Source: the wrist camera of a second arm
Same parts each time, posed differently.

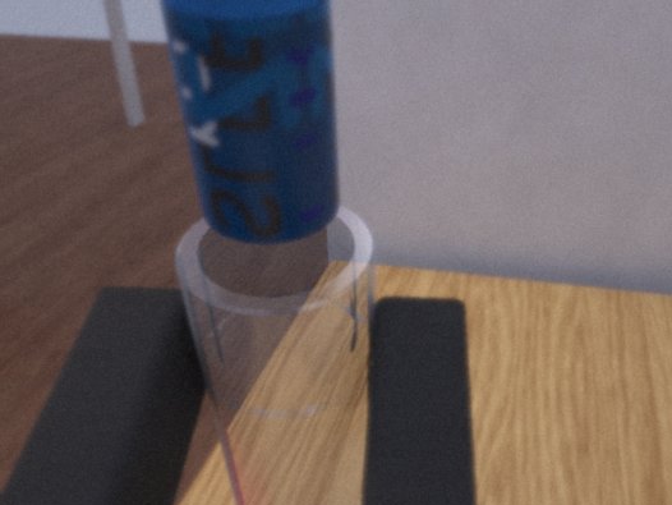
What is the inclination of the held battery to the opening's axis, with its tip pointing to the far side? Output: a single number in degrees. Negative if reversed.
0
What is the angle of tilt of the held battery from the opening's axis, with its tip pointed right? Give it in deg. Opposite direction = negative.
0
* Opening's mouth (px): (276, 245)
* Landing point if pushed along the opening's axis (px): (276, 245)
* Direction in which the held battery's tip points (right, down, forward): [-0.03, 0.74, 0.68]

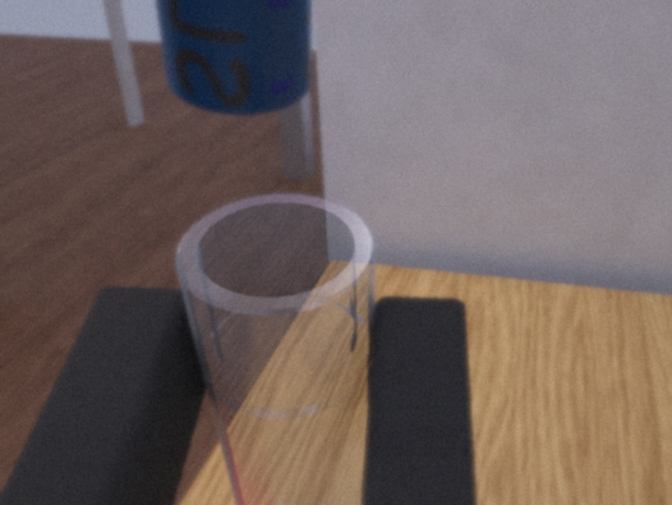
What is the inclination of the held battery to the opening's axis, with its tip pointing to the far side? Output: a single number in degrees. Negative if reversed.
5
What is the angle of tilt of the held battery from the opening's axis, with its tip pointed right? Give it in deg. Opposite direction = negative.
-4
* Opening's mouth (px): (276, 245)
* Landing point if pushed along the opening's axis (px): (258, 211)
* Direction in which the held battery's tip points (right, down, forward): [-0.11, 0.69, 0.72]

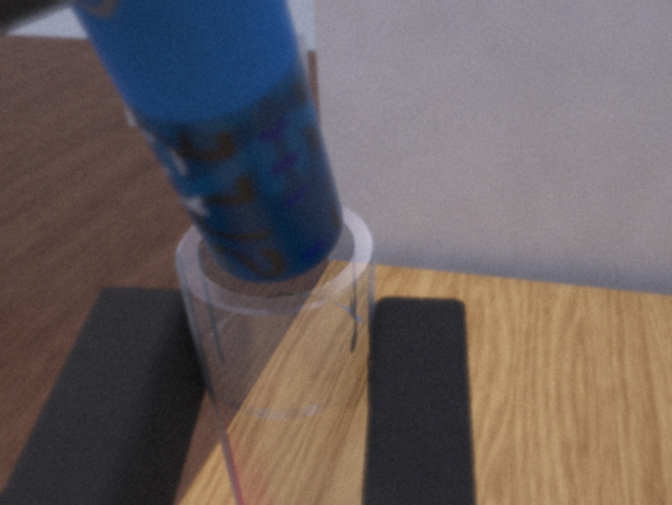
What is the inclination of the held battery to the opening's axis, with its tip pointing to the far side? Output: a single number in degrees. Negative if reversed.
15
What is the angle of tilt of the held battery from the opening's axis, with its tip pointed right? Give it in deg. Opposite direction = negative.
10
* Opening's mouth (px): (276, 245)
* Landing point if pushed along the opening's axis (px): (279, 258)
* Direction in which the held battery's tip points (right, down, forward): [0.09, 0.51, 0.86]

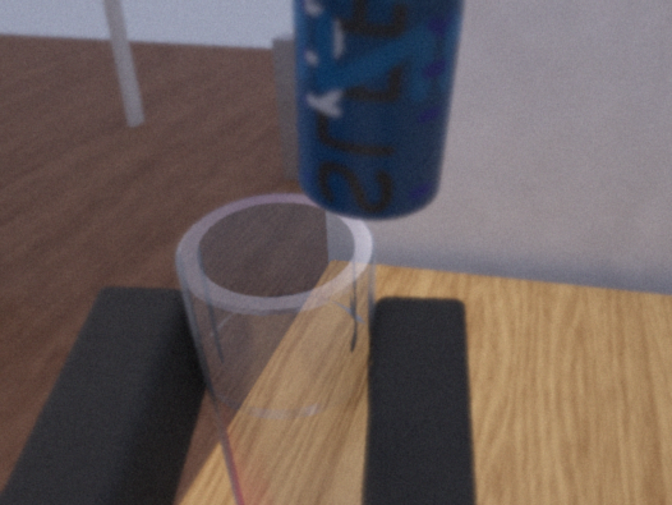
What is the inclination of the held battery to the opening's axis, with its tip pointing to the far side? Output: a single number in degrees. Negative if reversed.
3
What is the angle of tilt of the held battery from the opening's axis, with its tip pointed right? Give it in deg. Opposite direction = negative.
-2
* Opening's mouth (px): (276, 245)
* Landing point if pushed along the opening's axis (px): (370, 252)
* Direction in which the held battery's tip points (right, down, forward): [-0.08, 0.70, 0.71]
